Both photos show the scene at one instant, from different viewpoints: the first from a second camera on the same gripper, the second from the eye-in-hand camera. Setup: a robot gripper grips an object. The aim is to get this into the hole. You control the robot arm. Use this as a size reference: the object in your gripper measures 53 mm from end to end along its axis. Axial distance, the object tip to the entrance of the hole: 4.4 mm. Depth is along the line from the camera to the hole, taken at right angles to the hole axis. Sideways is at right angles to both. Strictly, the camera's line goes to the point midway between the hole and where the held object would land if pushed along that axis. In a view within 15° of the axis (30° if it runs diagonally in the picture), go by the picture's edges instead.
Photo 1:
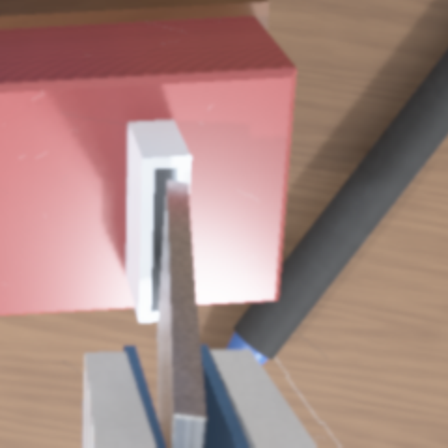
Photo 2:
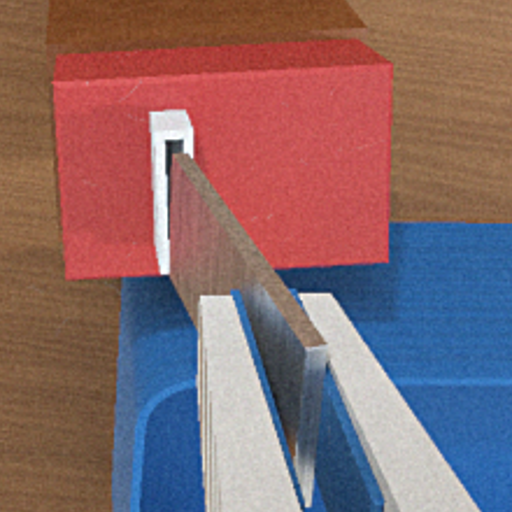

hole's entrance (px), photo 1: (164, 242)
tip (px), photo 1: (172, 258)
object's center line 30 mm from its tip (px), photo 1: (176, 383)
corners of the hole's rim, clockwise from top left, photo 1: (154, 168), (178, 167), (173, 311), (150, 312)
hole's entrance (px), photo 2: (176, 203)
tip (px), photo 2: (177, 213)
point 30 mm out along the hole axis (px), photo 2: (197, 285)
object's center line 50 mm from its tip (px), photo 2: (298, 413)
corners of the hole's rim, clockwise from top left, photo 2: (164, 139), (183, 138), (187, 264), (169, 265)
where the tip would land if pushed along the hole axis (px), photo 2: (174, 203)
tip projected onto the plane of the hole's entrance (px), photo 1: (165, 241)
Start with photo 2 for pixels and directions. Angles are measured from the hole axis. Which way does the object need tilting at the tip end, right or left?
Right
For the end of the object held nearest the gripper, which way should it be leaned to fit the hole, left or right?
left
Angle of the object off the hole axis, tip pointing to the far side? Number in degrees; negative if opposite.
-8
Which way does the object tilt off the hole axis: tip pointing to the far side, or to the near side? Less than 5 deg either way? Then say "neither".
near side
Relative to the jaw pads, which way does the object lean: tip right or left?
left
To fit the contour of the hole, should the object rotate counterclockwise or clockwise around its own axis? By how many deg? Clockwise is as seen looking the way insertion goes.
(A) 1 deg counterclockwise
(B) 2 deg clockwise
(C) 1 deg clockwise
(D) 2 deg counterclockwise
D
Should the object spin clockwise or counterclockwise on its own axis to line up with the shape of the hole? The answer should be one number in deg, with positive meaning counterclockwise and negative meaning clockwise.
2
